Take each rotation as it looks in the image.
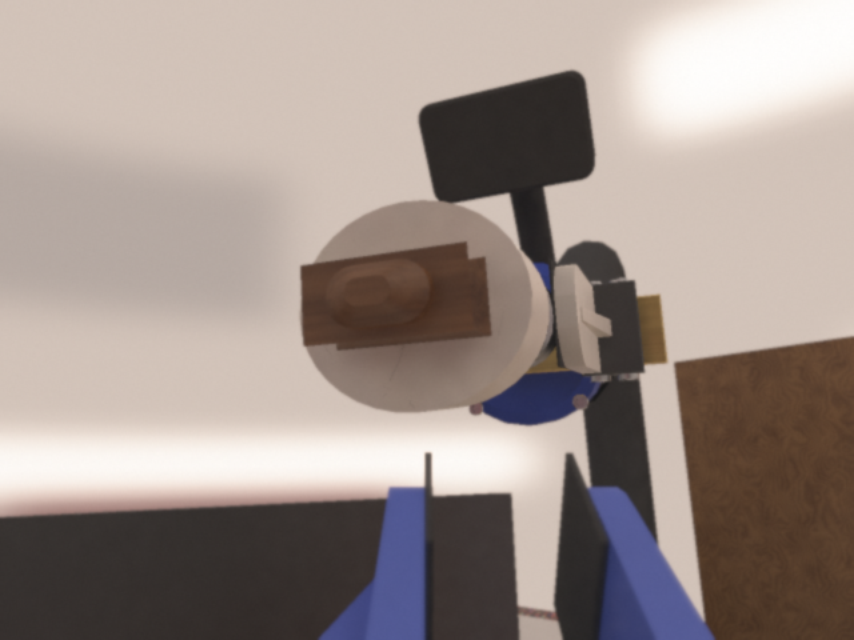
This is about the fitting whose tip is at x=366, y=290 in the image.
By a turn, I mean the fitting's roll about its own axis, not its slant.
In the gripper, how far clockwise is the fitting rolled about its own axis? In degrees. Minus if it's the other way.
0
